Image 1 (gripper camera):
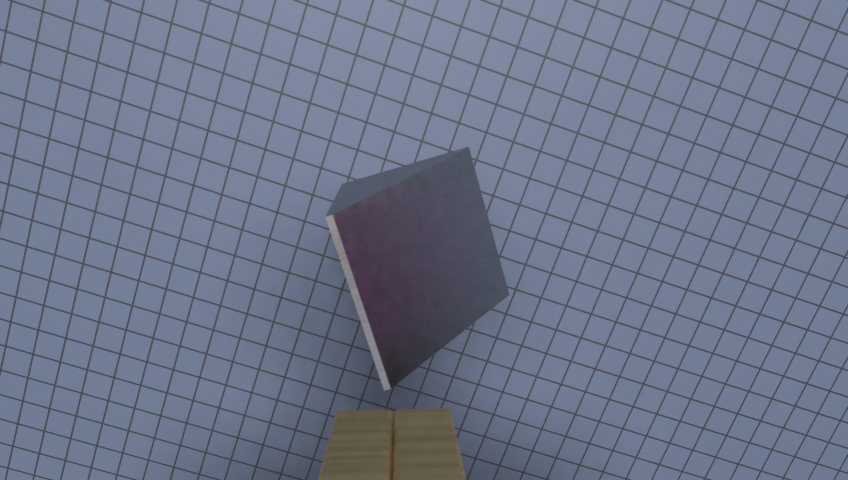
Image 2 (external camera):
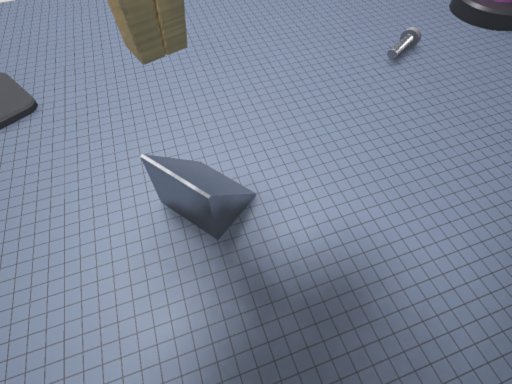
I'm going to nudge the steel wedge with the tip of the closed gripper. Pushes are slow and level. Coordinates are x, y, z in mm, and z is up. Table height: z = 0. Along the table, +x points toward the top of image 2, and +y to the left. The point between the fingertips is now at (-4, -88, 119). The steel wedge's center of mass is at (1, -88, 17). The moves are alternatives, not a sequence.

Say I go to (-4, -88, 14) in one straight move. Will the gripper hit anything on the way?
Yes.

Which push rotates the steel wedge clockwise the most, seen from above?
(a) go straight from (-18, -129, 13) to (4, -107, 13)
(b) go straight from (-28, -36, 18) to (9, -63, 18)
(b)

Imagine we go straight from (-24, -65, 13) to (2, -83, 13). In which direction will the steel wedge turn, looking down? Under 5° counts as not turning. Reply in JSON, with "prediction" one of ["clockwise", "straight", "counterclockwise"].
{"prediction": "clockwise"}

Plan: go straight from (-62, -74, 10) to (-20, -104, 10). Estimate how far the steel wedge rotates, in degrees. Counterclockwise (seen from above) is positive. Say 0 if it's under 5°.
33

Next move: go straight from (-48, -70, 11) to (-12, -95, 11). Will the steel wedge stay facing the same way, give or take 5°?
No.

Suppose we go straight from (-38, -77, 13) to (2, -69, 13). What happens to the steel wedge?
It slides, and turns clockwise by about 15° (seen from above).

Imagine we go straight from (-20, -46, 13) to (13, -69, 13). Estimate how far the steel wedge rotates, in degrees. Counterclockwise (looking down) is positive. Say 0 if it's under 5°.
-43
